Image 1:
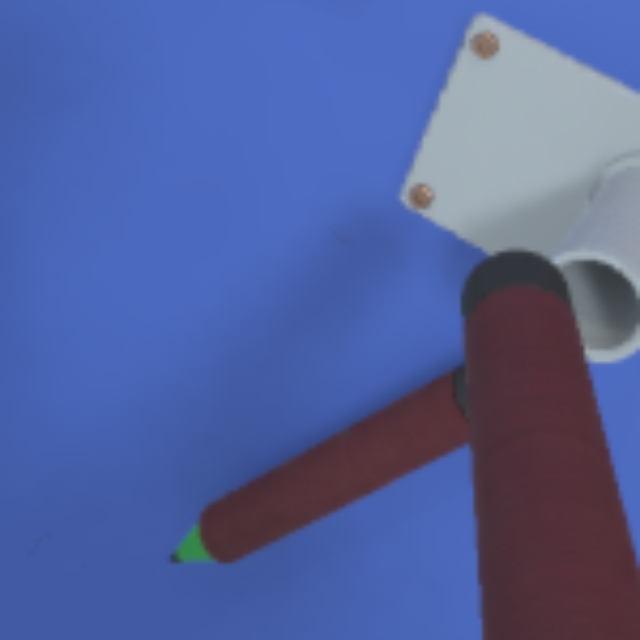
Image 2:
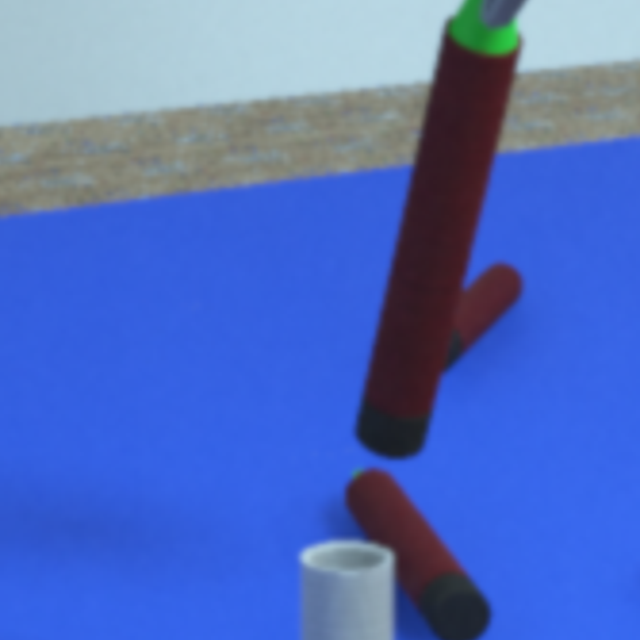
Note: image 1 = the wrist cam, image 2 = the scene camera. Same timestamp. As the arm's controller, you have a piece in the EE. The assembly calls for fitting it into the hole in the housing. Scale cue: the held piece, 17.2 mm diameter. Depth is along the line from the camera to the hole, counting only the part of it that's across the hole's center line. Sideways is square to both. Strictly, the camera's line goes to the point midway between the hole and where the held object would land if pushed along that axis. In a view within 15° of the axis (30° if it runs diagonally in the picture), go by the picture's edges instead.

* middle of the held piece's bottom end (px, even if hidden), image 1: [514, 296]
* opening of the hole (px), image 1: [591, 307]
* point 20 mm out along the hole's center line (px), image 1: [558, 361]
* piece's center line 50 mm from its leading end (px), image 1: [545, 494]
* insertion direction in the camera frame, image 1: [0.39, -0.28, 0.88]
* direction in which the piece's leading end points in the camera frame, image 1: [0.00, -0.30, 0.95]
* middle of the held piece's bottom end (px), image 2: [389, 439]
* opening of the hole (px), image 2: [346, 557]
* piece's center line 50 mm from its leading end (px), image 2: [429, 266]
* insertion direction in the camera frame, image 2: [-0.04, 0.92, 0.39]
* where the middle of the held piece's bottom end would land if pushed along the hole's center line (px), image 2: [387, 542]
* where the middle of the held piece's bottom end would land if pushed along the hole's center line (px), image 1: [561, 233]

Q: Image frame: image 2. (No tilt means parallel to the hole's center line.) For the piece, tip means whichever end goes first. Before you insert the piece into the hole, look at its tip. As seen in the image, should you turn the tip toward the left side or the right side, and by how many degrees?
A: The right side, 10 degrees

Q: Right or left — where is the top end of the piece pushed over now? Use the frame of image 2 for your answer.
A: It is pushed over to the right.

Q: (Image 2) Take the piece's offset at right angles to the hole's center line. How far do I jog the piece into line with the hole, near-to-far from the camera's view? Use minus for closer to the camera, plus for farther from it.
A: -11.1 mm

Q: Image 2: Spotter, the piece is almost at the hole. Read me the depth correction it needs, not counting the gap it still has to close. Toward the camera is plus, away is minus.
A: +11.1 mm

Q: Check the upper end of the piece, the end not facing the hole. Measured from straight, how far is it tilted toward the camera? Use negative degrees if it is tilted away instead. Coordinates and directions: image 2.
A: 21°

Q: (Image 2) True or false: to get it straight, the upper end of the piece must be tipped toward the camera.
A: False

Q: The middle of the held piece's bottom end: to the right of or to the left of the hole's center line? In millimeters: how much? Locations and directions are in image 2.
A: right, 9.7 mm

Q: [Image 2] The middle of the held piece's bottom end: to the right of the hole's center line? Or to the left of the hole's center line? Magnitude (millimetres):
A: right, 9.7 mm
